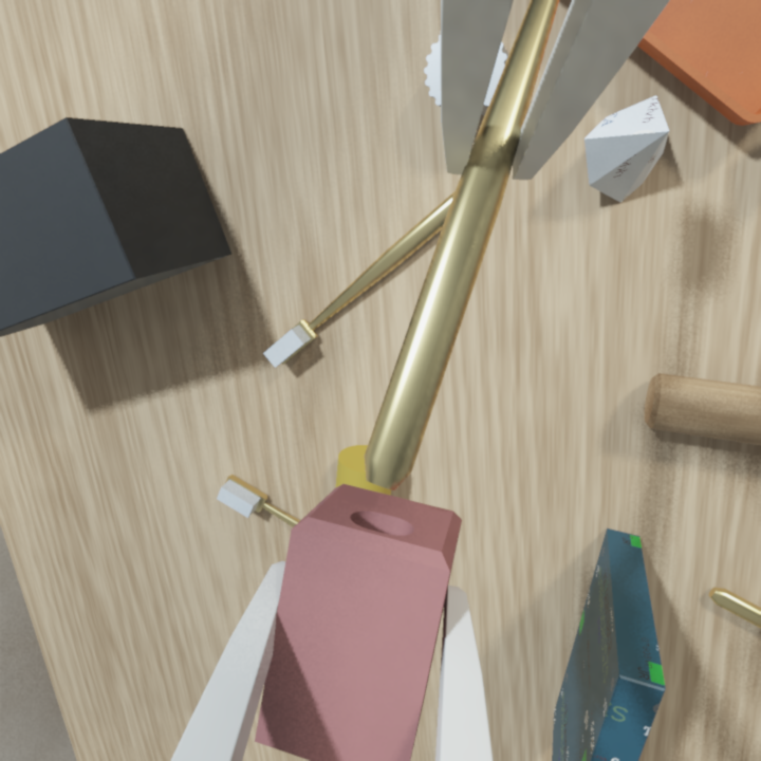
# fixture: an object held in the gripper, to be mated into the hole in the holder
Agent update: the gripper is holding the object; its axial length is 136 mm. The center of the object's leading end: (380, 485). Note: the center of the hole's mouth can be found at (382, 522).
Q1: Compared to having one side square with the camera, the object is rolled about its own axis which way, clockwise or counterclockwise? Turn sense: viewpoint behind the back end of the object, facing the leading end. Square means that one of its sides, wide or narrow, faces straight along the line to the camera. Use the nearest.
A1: clockwise

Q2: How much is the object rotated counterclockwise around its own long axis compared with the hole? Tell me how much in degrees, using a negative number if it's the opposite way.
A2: 3

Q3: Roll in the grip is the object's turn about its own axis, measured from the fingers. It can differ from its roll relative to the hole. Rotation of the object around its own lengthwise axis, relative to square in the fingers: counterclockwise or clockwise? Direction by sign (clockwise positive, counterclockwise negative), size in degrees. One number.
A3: 6

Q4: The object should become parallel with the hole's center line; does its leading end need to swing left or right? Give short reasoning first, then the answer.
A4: Leading end at (380, 485)
50 mm back along its center line: (469, 224)
If it were straight, that would be at (435, 197)
The difference has a component of 39.4 px right
At about 5.75 px/mm, that's 39.4 / 5.75 = 6.9 mm
Its back end leans asin(6.9 / 50) = 8° that way, so its leading end points left
Answer: right

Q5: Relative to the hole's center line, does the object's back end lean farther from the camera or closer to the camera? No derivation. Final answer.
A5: farther

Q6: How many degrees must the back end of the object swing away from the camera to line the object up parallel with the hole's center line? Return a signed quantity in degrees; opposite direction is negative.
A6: -13

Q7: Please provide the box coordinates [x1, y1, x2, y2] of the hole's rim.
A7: [350, 511, 414, 535]

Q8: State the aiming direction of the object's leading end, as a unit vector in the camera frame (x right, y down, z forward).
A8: [-0.32, 0.94, -0.09]

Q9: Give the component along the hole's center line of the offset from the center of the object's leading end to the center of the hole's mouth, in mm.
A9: 7.0 mm

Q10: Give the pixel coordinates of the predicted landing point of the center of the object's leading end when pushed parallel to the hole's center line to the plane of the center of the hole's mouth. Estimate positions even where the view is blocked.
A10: (373, 523)
